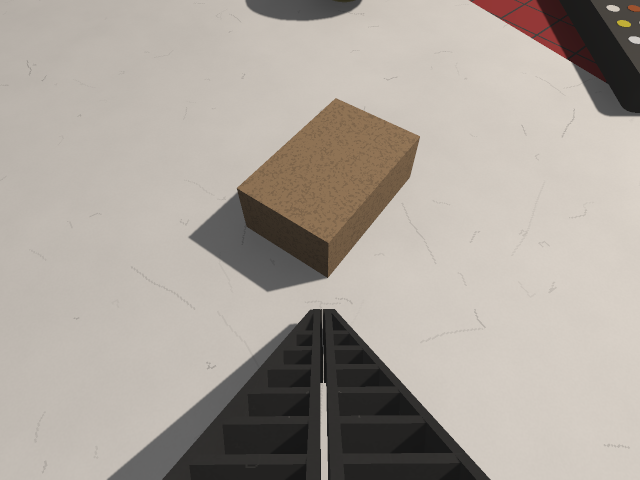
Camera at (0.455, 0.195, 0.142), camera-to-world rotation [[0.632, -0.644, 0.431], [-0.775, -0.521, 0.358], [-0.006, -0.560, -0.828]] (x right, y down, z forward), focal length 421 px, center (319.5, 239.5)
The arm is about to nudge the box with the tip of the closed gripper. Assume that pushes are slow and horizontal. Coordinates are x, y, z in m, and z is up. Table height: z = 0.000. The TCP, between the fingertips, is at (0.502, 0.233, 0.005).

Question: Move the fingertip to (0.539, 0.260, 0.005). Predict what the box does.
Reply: It slides along with almost no turn.

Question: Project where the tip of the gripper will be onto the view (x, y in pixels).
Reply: (328, 214)

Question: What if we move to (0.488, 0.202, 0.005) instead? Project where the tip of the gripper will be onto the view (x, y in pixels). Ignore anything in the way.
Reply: (371, 409)

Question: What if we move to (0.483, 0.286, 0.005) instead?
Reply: (181, 269)

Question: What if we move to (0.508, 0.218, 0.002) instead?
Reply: (366, 333)

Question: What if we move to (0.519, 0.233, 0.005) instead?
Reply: (352, 284)
